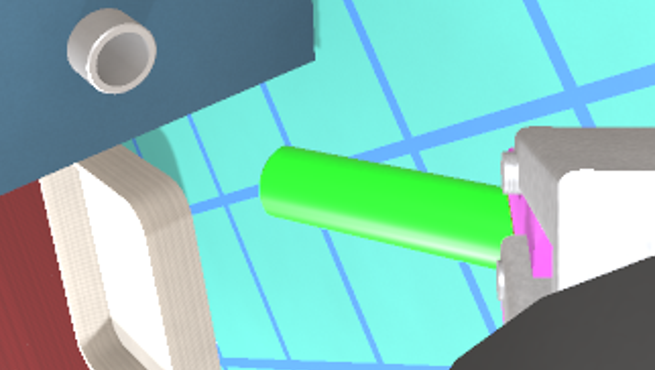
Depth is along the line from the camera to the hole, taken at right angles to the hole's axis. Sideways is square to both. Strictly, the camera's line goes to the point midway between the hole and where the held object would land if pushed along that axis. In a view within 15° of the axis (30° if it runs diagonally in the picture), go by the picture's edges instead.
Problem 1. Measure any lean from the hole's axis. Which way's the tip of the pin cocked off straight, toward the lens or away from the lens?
Toward

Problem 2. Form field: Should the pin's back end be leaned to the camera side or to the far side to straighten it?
The back end should be leaned 6° to the camera side.

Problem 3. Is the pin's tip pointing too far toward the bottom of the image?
Yes

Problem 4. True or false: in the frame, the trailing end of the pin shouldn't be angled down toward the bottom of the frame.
False

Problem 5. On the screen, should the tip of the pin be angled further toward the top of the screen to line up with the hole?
Yes
